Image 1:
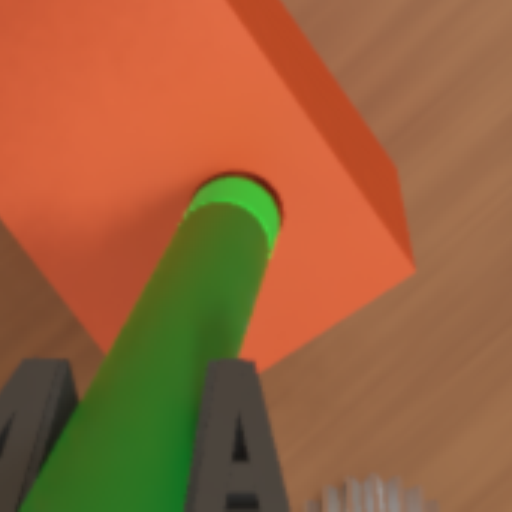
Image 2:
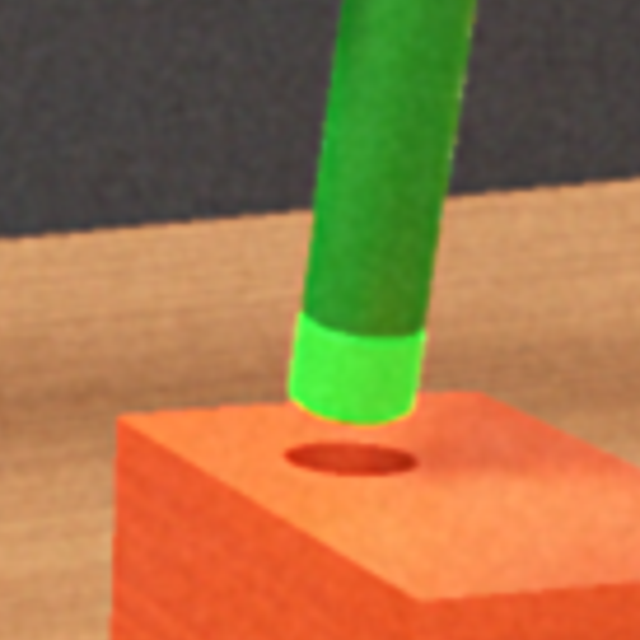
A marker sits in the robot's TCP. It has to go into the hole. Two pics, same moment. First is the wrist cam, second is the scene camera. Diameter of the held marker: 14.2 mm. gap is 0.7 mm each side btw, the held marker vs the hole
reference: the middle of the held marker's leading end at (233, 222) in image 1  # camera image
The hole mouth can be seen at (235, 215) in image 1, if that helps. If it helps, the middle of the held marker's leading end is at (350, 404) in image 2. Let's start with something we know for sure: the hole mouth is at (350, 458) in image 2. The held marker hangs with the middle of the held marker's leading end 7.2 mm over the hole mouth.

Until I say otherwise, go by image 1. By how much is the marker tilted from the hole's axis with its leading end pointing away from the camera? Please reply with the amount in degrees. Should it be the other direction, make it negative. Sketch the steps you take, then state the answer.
Leading end at (233, 222)
50 mm back along its center line: (162, 386)
If it were straight, that would be at (209, 448)
The difference has a component of 55.5 px closer to the camera
At about 8.28 px/mm, that's 55.5 / 8.28 = 6.7 mm
Its back end leans asin(6.7 / 50) = 8° that way, so its leading end points farther from the camera
Final answer: 8
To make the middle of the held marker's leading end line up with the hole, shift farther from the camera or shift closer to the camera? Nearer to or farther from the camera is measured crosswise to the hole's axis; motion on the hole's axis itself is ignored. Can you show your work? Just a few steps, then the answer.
Image 1: leading end at (233, 222), hole at (235, 215)
Image 2: leading end at (350, 404), hole at (350, 458)
Let g be the gap along the axis, d the offset away from image 1's camera, and s the offset to the right in image 1
s ≈ -0.2 mm
In image 1 it looks 0.9 mm out along the axis: 0.47 g + 0.88 d = 0.9
In image 2 it looks 6.2 mm out along the axis: 0.97 g + 0.25 d + 0.05 s = 6.2
Solving: g = 7.1 mm, d = -2.8 mm
Final answer: Farther
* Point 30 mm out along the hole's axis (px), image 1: (224, 327)
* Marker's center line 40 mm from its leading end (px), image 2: (397, 77)
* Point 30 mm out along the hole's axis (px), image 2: (362, 207)
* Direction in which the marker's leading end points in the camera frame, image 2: [-0.05, 0.93, 0.37]
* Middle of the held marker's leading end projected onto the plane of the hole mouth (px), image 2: (347, 464)
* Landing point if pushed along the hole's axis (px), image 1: (235, 199)
